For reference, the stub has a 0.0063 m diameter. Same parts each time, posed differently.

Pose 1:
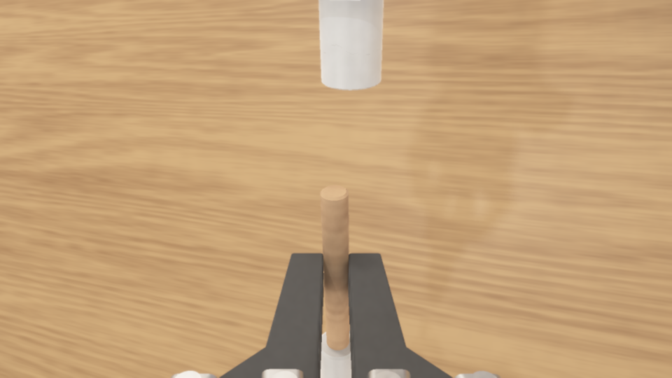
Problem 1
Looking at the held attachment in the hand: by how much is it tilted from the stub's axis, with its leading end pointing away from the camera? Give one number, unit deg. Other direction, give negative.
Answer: 0
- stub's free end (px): x=334, y=191
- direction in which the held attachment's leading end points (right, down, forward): [0.02, 0.86, 0.50]

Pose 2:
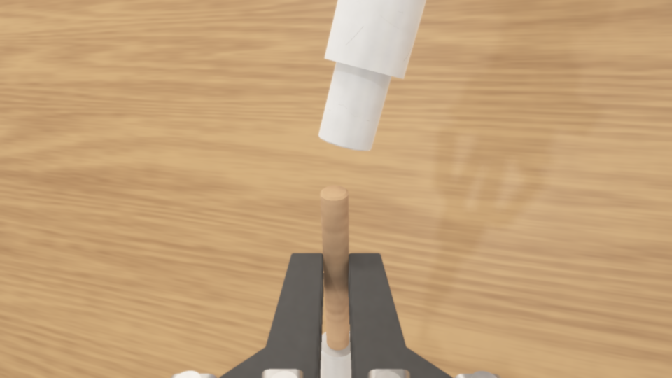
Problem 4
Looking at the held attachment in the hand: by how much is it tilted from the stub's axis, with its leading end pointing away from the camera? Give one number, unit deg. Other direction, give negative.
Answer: -14
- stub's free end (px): x=334, y=191
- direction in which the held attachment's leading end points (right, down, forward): [-0.24, 0.93, 0.28]

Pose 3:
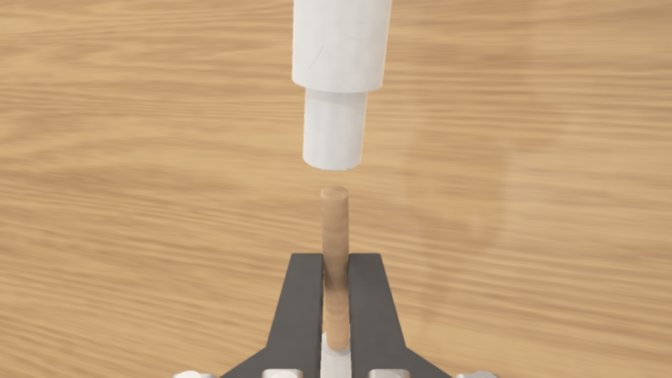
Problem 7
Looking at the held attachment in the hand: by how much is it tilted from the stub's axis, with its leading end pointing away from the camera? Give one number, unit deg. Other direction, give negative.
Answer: -4
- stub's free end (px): x=334, y=191
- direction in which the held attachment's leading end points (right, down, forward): [-0.07, 0.89, 0.45]

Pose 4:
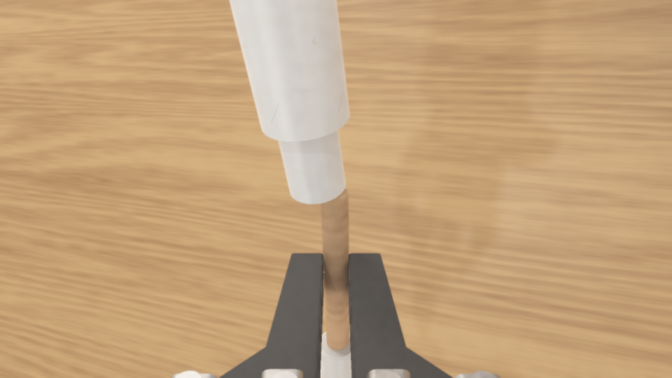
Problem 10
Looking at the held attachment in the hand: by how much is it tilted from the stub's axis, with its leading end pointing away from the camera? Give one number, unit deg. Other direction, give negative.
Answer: +5
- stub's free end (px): x=334, y=191
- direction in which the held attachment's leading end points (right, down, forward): [0.12, 0.81, 0.57]

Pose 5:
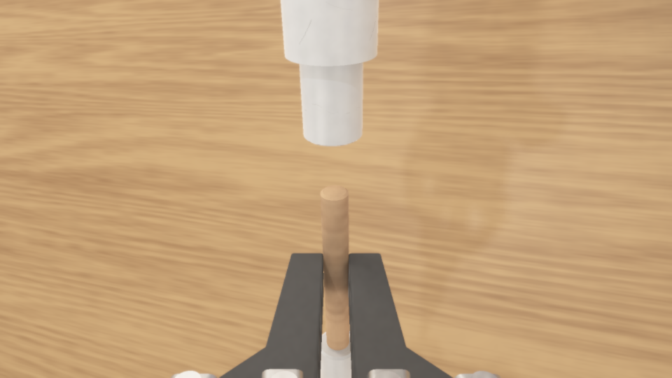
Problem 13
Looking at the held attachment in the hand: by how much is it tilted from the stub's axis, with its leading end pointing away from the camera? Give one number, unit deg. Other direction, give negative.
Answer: 0
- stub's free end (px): x=334, y=191
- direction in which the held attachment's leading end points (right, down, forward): [0.02, 0.86, 0.50]
